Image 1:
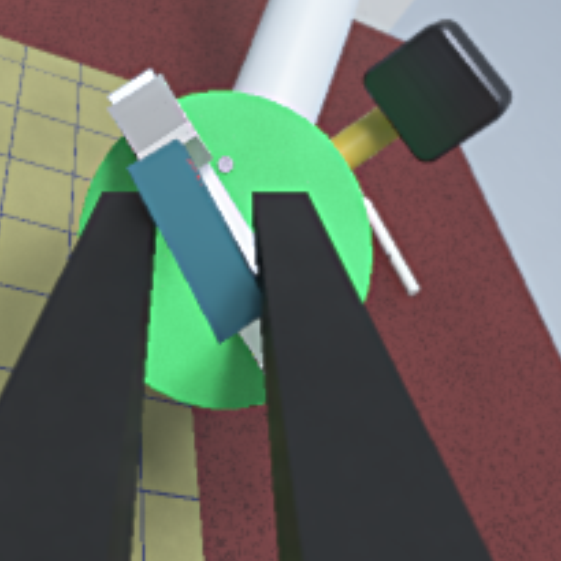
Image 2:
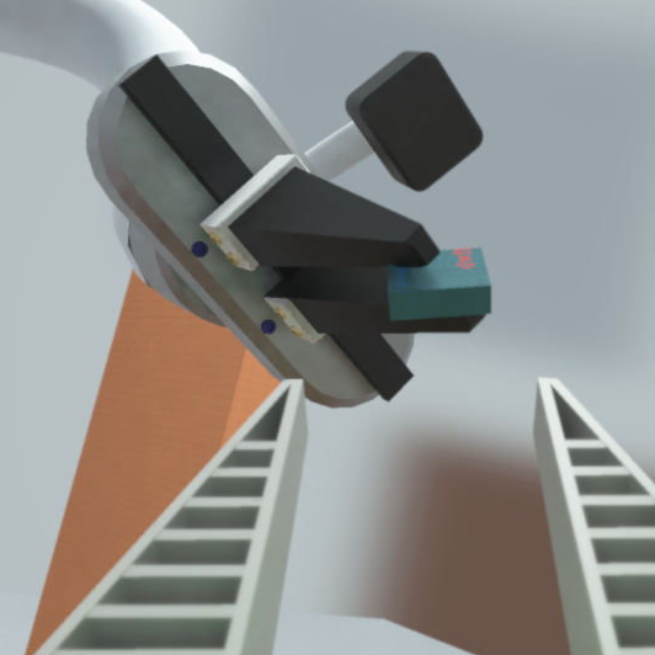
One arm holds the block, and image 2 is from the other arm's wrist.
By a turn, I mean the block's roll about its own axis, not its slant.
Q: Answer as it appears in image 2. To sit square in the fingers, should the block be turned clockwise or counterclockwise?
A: Counterclockwise

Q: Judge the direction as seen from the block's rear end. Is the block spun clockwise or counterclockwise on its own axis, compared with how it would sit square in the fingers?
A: Counterclockwise

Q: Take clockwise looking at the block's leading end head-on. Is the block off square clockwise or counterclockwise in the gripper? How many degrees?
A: Clockwise, 30°

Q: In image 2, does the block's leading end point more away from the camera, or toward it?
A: Toward

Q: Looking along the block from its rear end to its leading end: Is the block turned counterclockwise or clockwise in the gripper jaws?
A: Counterclockwise
